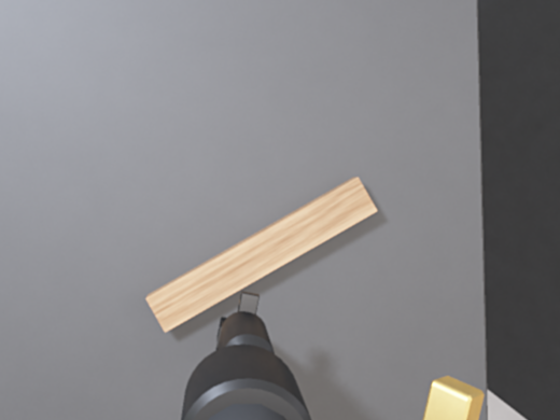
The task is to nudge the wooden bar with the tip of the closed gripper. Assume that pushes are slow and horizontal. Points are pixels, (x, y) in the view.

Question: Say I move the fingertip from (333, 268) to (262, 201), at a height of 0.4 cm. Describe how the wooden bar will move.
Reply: It slides, and turns counterclockwise by about 35° (seen from above).
